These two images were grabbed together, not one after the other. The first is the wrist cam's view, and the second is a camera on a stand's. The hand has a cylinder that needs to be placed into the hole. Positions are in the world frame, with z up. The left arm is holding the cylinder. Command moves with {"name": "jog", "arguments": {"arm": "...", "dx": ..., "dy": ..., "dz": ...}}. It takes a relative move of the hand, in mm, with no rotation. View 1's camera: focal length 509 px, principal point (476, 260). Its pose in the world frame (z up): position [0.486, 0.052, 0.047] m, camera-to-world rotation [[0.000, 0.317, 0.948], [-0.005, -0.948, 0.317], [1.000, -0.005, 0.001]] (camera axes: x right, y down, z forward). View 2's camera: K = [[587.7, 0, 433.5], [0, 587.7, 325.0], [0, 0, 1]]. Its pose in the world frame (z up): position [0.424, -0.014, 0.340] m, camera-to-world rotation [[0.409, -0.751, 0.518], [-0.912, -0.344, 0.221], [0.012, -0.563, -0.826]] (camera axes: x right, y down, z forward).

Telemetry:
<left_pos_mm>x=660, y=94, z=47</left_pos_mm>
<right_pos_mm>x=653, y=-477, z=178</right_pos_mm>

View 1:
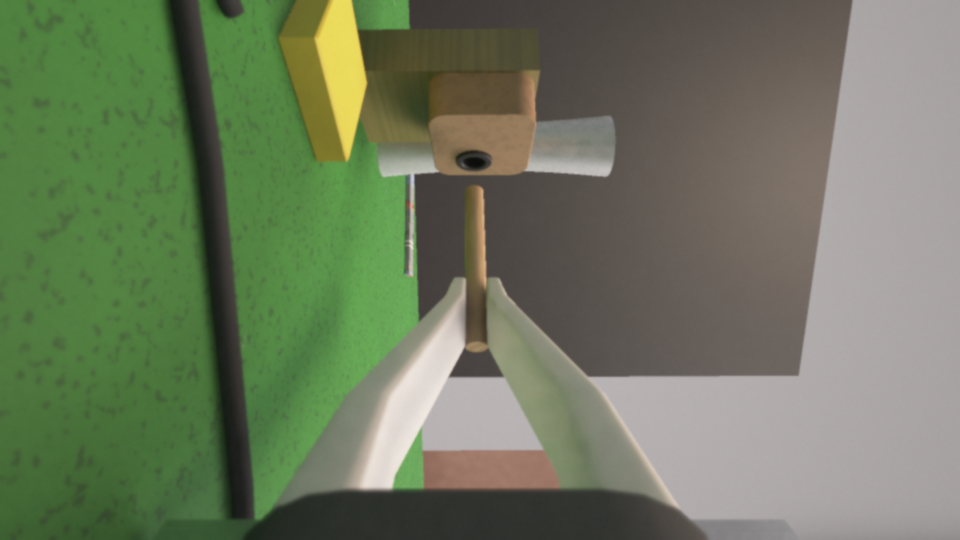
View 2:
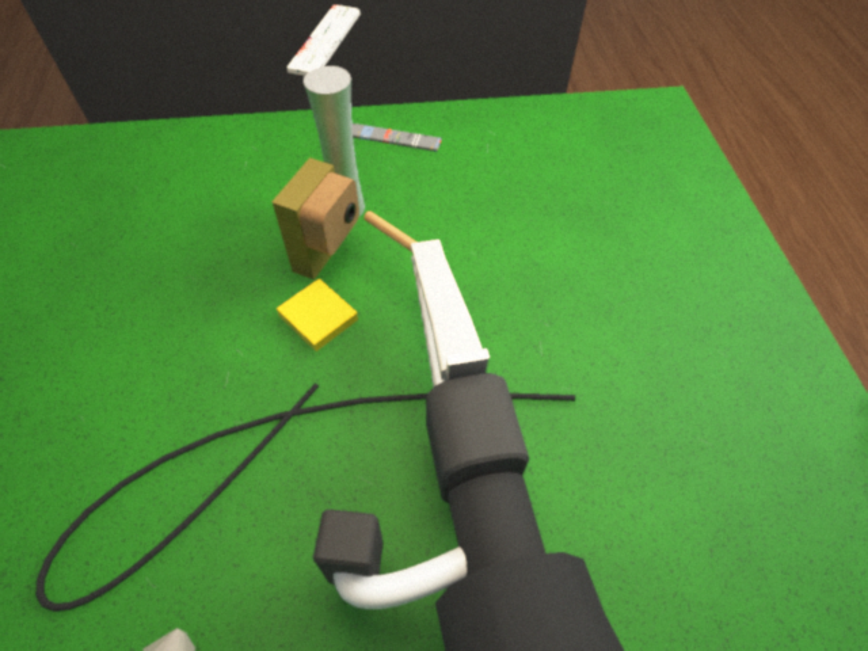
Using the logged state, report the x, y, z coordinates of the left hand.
x=660, y=94, z=47
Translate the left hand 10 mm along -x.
{"name": "jog", "arguments": {"arm": "left", "dx": -10, "dy": 0, "dz": 0}}
